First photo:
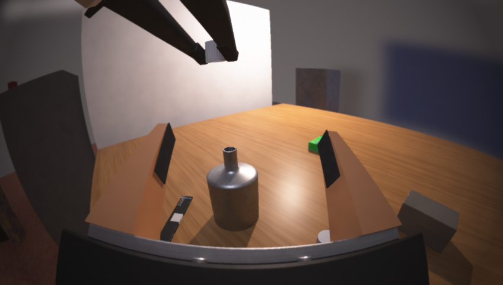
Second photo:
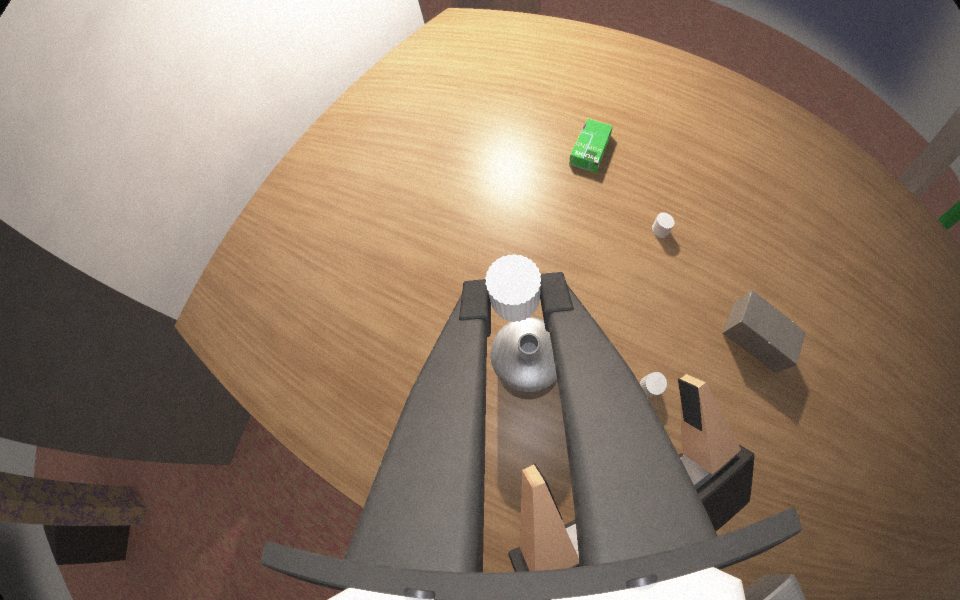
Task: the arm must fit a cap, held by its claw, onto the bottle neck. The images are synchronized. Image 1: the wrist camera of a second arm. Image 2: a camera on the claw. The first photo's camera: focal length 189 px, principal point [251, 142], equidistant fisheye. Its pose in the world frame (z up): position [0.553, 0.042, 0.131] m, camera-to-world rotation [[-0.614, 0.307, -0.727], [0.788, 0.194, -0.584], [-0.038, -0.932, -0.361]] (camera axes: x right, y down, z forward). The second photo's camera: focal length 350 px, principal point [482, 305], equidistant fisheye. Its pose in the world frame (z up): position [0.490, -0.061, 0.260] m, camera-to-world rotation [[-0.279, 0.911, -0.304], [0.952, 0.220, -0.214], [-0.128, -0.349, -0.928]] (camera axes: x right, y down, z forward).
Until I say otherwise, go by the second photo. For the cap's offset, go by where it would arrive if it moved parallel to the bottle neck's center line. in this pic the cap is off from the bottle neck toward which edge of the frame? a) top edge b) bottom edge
b

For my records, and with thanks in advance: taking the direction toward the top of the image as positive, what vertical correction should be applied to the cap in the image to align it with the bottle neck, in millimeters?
+2.7 mm
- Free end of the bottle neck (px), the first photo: [229, 149]
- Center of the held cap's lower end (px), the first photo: [216, 61]
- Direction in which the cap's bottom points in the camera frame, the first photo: [0.04, 0.93, 0.36]
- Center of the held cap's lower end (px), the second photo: [515, 298]
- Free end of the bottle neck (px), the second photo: [528, 343]
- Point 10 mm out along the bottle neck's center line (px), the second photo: [528, 339]
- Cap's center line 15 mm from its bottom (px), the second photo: [513, 281]
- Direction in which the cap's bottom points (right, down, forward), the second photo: [0.13, 0.35, 0.93]
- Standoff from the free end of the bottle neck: 77.3 mm
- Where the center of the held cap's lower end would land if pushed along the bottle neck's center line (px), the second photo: [520, 348]
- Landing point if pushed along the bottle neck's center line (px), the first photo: [223, 149]
